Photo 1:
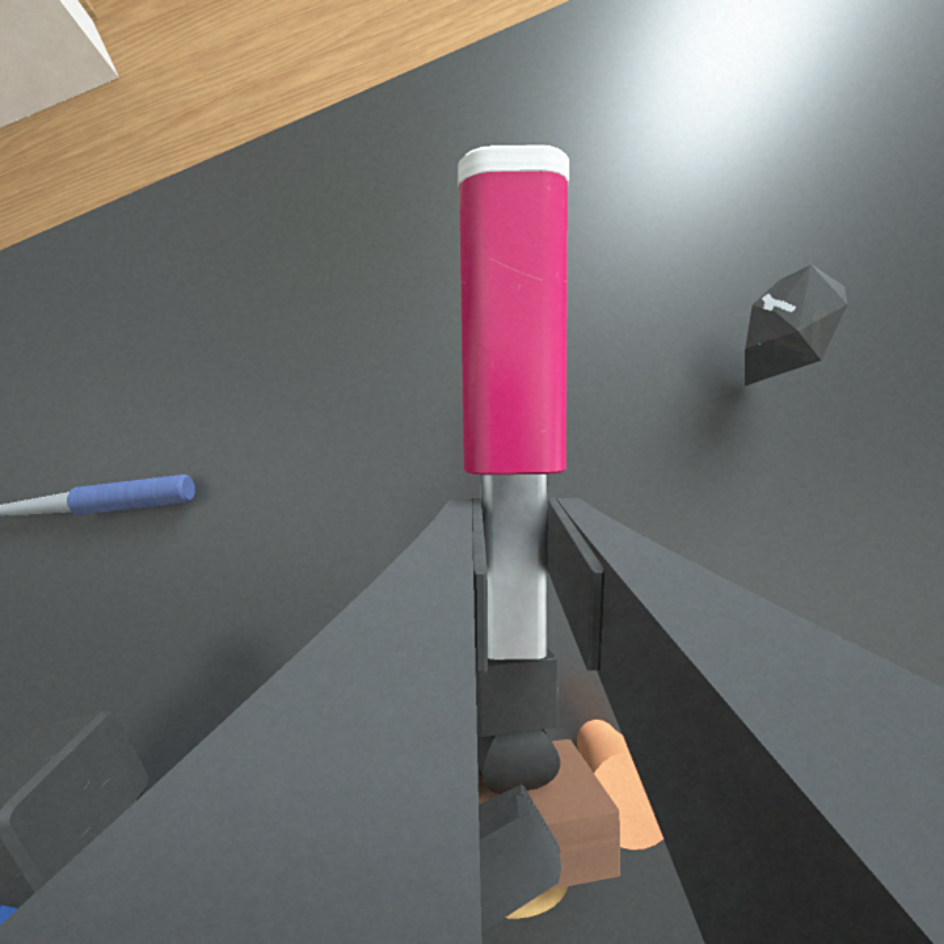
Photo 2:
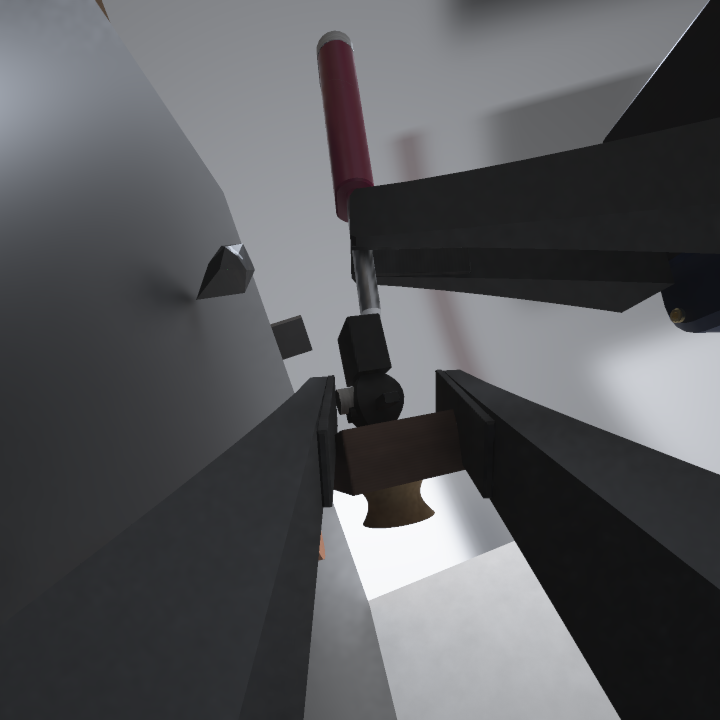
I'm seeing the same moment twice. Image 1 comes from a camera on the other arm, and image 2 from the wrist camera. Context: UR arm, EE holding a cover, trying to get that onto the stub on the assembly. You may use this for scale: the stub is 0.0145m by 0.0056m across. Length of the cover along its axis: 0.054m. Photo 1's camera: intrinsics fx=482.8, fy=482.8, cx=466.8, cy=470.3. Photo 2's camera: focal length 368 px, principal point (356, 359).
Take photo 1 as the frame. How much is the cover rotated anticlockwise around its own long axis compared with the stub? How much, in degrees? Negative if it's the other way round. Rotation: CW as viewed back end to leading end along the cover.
-11
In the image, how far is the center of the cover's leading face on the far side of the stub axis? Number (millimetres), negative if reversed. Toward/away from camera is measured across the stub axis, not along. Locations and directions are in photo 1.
4.6
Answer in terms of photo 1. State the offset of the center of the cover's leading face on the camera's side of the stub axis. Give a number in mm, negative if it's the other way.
-4.6
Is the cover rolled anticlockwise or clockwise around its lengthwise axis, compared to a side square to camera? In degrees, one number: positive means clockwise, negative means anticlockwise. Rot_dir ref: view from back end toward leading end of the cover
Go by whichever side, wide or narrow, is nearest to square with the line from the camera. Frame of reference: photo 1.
16
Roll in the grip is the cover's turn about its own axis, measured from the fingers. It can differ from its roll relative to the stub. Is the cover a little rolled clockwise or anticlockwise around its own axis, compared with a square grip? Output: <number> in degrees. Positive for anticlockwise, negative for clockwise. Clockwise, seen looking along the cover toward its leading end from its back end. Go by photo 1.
-11
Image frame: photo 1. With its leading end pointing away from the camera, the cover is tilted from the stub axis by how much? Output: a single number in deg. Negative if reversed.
5
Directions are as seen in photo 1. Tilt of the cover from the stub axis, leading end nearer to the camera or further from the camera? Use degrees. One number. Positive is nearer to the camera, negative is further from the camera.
-5
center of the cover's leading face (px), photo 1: (512, 653)
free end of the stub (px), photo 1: (514, 652)
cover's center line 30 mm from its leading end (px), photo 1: (514, 779)
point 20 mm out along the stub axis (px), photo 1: (515, 736)
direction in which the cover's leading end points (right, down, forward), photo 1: [-0.02, -1.00, -0.03]
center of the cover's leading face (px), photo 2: (356, 326)
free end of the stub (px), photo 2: (371, 317)
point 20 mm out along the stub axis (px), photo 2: (380, 381)
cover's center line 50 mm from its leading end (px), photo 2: (394, 500)
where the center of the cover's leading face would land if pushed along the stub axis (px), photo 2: (355, 319)
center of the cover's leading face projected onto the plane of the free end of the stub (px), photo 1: (512, 643)
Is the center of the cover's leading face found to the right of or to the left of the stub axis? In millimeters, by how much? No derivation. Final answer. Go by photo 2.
left, 4.6 mm
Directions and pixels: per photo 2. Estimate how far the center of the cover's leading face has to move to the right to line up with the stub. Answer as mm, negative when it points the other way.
4.6
